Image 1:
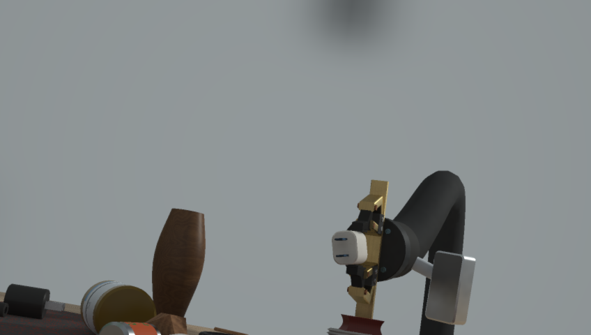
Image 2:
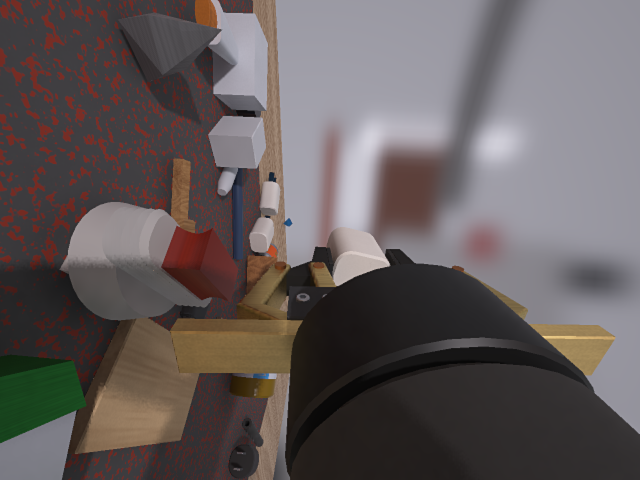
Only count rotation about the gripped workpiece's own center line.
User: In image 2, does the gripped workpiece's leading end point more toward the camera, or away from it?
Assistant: away
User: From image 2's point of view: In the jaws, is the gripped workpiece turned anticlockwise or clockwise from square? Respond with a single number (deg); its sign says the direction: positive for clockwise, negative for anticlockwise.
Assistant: +12
